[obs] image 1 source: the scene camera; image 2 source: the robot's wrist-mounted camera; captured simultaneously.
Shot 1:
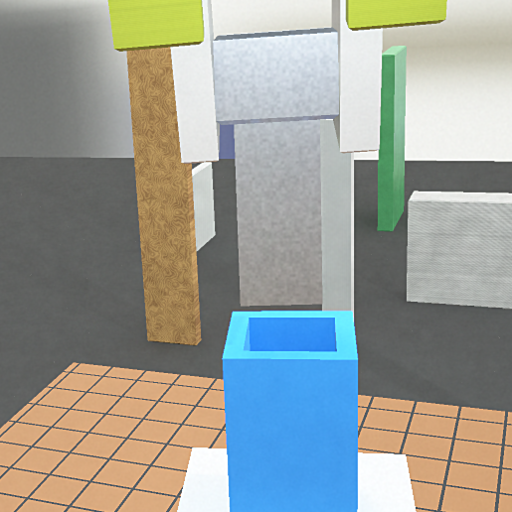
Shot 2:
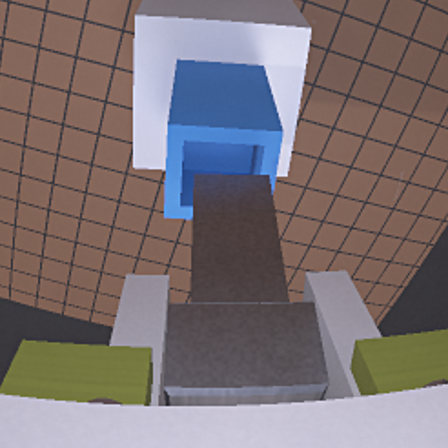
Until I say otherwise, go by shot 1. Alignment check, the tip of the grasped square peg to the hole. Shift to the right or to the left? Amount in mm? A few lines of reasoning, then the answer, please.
Tip at (279, 294), hole at (290, 333)
Gap along the axis ≈ 9.6 mm
Pushed straight in, it lands at (280, 331)
Its miss has a component of 9.5 px to the left
Scale that way ≈ 4.23 px/mm
Offset = 9.5 / 4.23 = 2.2 mm
Answer: right, 2.2 mm
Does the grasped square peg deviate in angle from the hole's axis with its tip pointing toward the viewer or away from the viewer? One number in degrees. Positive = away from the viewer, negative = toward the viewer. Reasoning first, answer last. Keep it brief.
Tip at (279, 294)
50 mm back along its center line: (274, 82)
If it were straight, that would be at (274, 83)
The difference has a component of 2.1 px away from the viewer
At about 0.59 px/mm, that's 2.1 / 0.59 = 3.6 mm
Its rear end leans asin(3.6 / 50) = 4° that way, so its tip points toward the viewer
Answer: -4
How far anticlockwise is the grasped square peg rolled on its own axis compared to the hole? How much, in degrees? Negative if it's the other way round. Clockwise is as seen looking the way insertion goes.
4
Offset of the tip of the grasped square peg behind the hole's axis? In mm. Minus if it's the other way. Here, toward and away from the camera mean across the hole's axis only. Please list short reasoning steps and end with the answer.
Shot 1: tip at (279, 294), hole at (290, 333)
Shot 2: tip at (230, 203), hole at (220, 177)
Let g be the gap along the axis, d the offset away from shot 1's camera, and s the offset to the right in shot 1
s ≈ -2.3 mm
In shot 1 it looks 9.5 mm out along the axis: 0.92 g + 0.38 d = 9.5
In shot 2 it looks 6.8 mm out along the axis: 0.55 g + 0.83 d - 0.08 s = 6.8
Solving: g = 9.7 mm, d = 1.6 mm
Answer: 1.6
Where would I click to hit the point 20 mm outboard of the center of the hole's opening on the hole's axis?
(288, 254)
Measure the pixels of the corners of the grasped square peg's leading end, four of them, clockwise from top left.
(240, 284), (316, 282), (322, 304), (240, 306)
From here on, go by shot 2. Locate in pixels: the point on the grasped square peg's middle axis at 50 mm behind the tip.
(239, 373)
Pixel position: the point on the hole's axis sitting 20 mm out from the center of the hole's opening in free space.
(223, 223)
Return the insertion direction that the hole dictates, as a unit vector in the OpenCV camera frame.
[0.00, -0.46, 0.89]
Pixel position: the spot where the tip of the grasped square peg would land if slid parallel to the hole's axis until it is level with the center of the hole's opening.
(228, 182)
